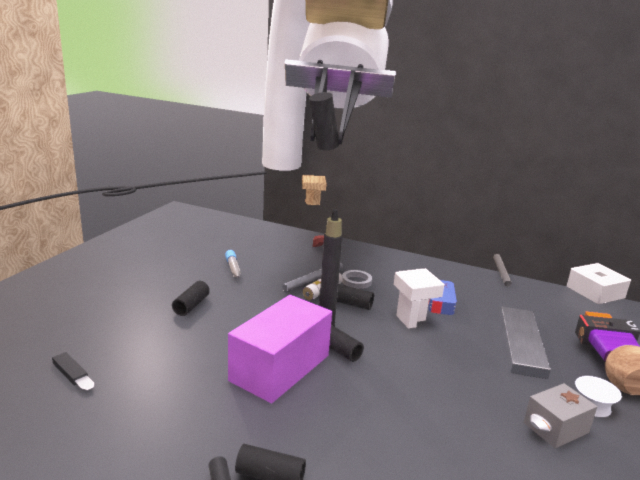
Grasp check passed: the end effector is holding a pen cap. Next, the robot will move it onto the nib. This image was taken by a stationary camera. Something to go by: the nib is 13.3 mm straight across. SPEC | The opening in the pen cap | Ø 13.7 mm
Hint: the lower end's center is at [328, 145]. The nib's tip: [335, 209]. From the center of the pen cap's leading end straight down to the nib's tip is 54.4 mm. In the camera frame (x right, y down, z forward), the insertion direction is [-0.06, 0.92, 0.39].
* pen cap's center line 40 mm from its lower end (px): [320, 96]
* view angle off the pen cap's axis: 65°
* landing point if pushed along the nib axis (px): [323, 210]
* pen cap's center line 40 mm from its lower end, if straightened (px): [332, 93]
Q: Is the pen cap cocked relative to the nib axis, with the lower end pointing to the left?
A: no
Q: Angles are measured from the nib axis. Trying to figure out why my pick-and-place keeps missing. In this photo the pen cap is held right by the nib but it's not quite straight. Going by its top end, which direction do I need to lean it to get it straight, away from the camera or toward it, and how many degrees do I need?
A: Away from the camera, 12°
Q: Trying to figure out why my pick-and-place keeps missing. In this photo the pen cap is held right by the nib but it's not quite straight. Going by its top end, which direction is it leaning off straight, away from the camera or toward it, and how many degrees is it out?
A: Toward the camera, 12°
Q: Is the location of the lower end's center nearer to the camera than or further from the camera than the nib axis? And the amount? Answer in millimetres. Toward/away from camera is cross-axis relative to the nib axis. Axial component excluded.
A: Hard to tell from this view: somewhere between 7.0 mm nearer and 4.0 mm further. A closer look or another angle would help.
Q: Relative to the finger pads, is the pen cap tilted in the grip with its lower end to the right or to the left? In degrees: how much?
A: right, 13°
